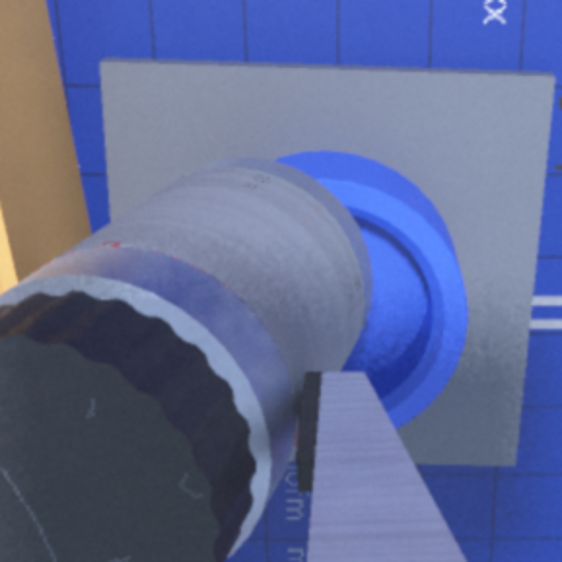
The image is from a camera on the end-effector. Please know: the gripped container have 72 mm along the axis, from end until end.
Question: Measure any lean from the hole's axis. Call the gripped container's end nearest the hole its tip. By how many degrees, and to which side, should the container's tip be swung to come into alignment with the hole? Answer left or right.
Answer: 12 degrees, left
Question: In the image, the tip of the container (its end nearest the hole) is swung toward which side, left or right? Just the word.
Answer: right
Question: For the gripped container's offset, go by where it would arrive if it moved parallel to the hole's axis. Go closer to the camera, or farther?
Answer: Farther.
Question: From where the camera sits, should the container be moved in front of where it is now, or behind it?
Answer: behind
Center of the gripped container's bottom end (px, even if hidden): [259, 271]
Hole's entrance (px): [321, 321]
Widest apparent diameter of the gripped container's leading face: 215 px
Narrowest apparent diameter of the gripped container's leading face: 191 px
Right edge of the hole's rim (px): [431, 338]
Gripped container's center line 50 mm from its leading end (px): [133, 407]
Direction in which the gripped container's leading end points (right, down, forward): [0.20, -0.36, 0.91]
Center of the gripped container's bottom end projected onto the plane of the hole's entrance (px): [264, 249]
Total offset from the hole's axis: 17 mm
